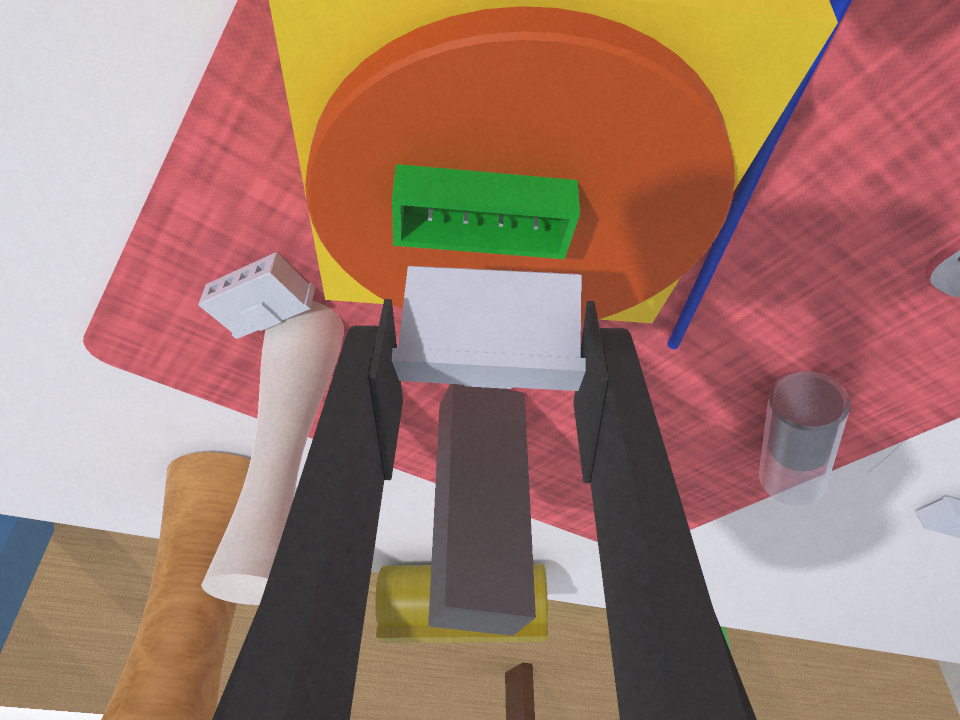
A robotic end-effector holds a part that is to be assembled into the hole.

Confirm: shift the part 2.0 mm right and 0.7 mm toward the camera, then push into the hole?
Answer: Not yet. That move goes the wrong way. Swing the part's rear end 3° right and 8° toward the camera, pivoting on its leading end. Roll it 7° clockwise, as seen from its rear end. Shift the part 2.0 mm left and 0.7 mm toward the camera. Then guide it straight in.
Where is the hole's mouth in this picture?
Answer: [483, 230]
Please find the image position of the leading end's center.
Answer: [494, 281]
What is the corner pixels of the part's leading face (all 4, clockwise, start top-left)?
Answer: [408, 264], [581, 273], [575, 298], [414, 290]
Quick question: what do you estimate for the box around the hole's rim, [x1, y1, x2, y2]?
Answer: [400, 205, 569, 253]
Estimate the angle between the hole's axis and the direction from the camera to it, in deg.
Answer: 50°
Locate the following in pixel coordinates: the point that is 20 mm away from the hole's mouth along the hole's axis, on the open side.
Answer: [480, 332]
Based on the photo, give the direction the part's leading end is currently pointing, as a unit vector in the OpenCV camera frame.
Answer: [0.07, -0.93, 0.36]
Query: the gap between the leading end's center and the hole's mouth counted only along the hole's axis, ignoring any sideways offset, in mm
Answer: 10.0 mm
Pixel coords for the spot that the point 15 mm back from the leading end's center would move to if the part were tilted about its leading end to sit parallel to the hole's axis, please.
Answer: [493, 363]
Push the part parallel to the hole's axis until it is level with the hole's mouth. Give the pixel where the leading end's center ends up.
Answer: [494, 233]
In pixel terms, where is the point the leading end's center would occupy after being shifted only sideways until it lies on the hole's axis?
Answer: [482, 279]
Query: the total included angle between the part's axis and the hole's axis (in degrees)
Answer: 8°
